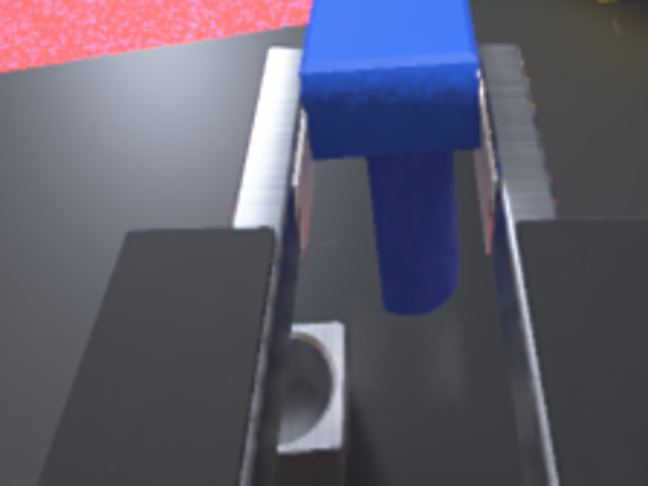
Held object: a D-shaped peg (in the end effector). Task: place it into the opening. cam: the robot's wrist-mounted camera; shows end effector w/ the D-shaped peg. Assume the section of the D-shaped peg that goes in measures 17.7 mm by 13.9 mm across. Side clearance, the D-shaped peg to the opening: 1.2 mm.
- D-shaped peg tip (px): (411, 271)
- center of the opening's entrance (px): (282, 384)
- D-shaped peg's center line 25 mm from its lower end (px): (402, 167)
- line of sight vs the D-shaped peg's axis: 39°
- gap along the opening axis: 34.1 mm
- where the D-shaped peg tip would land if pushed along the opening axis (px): (411, 376)
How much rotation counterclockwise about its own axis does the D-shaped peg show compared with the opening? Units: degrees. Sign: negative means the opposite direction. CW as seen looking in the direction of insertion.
-2
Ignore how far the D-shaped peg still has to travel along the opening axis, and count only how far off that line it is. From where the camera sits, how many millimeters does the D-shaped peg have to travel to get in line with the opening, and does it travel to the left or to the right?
26.1 mm, to the left
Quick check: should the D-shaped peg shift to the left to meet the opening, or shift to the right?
It should shift to the left.
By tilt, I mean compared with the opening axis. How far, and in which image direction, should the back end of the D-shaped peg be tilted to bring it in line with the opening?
3° to the right
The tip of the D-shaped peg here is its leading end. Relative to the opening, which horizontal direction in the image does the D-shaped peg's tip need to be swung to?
Left
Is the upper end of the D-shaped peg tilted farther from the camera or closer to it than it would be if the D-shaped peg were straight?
farther
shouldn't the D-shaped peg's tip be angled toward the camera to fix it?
no
